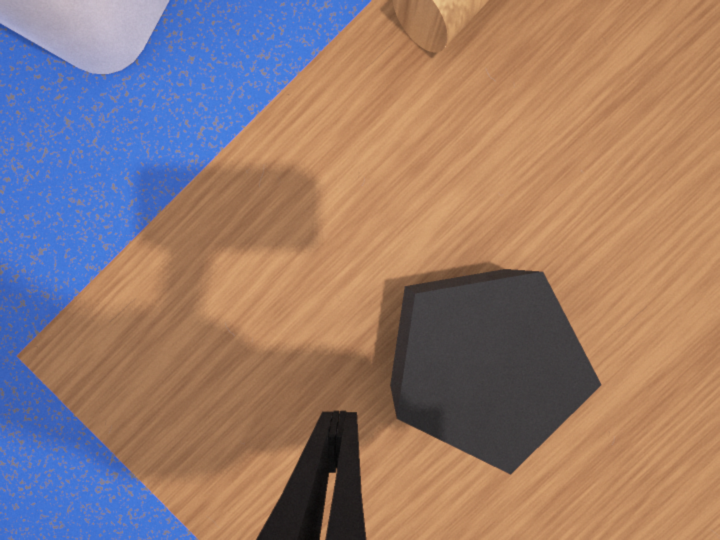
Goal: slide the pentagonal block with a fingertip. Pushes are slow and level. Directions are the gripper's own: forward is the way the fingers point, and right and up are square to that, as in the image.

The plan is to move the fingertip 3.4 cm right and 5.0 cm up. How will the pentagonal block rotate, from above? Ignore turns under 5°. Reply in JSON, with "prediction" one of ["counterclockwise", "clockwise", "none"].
{"prediction": "clockwise"}

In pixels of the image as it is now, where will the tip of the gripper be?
[427, 296]

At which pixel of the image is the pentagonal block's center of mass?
[478, 356]

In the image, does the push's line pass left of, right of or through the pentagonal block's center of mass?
Left of it
